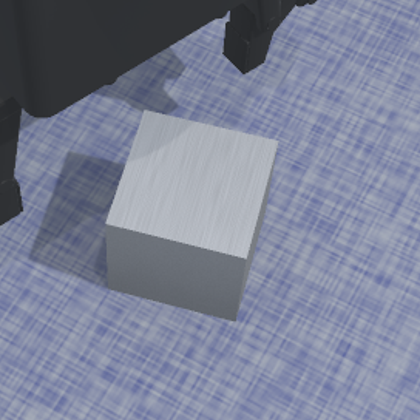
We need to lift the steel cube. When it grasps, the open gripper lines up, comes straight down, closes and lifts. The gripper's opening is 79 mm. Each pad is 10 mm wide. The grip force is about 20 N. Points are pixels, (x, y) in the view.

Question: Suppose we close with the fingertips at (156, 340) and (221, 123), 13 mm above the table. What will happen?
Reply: It's held firmly, and lifts cleanly.
